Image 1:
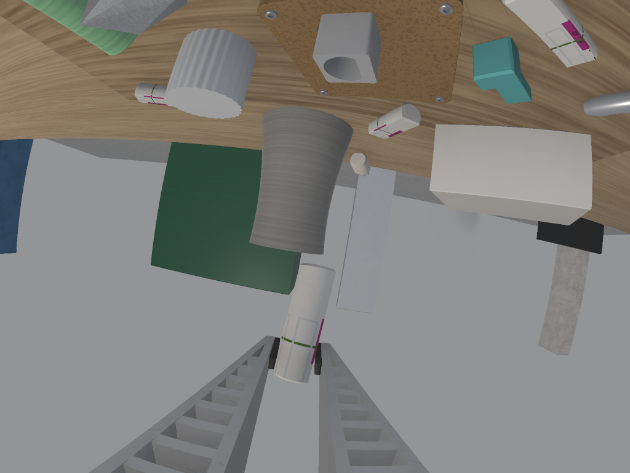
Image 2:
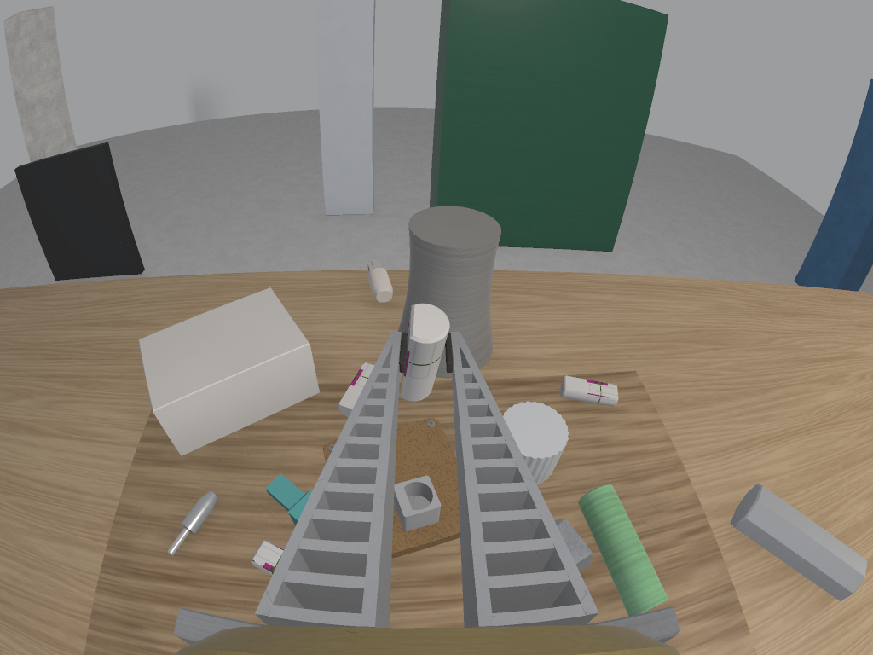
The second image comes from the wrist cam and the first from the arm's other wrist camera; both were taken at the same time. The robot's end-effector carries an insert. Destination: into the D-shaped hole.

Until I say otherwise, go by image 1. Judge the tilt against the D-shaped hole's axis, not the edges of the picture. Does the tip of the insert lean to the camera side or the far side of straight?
It leans to the far side, by 13°.
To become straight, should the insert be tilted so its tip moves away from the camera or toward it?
It should be tilted so its tip moves toward the camera.
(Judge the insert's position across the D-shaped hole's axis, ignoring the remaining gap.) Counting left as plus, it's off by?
-2.8 mm
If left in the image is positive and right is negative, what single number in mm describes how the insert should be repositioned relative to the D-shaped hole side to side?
+2.8 mm
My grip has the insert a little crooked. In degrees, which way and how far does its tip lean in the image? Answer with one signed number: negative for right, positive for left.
-4°
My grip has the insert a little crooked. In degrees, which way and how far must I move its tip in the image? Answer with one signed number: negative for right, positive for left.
4°
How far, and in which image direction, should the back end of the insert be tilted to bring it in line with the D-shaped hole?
4° to the right
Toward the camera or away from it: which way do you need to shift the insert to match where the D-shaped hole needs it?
Toward
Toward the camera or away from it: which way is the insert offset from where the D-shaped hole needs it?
Away
